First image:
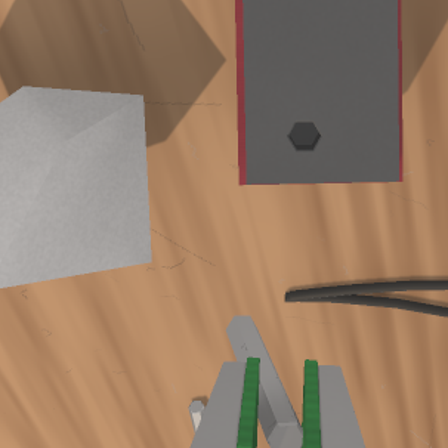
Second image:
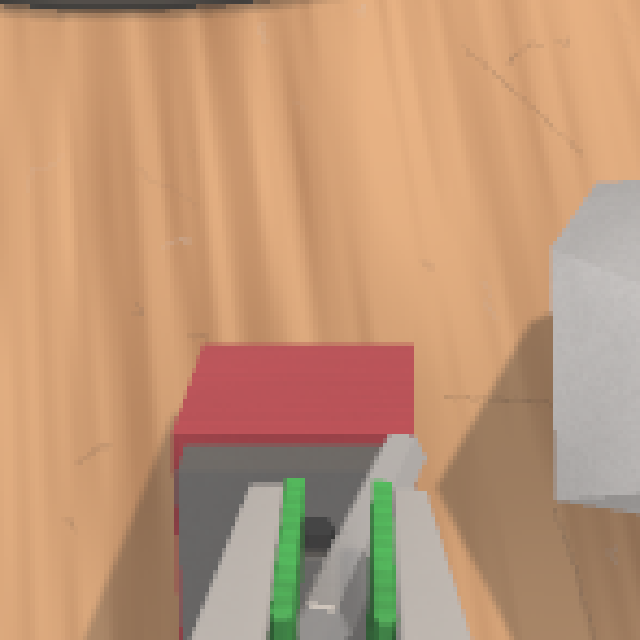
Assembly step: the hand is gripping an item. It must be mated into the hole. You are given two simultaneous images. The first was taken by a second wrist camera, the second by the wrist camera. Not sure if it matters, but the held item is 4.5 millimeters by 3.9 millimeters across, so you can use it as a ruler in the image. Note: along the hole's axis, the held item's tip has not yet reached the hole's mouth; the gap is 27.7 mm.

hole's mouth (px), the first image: x=304, y=136
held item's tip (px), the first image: x=241, y=328
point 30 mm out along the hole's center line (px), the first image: x=312, y=169
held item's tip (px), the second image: x=402, y=453
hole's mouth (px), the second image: x=315, y=538
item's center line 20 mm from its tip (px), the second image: x=358, y=549
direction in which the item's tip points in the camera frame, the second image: [0.21, -0.11, 0.97]
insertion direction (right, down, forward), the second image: [0.04, -0.16, 0.99]
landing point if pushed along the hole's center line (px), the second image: x=403, y=344
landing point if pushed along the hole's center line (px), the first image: x=245, y=272

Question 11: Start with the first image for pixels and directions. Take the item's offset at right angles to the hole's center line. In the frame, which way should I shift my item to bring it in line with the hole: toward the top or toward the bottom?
top

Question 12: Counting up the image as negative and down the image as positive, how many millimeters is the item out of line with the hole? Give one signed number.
+22.7 mm

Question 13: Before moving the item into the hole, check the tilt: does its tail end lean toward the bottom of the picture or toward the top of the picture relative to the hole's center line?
down

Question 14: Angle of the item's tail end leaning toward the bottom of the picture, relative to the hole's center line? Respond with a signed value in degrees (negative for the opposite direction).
+2.1

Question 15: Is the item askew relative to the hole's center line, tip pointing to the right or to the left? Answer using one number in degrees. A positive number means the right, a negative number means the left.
-10.0

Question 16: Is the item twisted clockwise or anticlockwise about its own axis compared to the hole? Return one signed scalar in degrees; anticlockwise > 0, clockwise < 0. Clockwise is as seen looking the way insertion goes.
-3.1

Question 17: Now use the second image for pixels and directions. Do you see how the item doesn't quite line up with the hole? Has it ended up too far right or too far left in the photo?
It's ended up too far right.

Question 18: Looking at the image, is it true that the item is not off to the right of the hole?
No
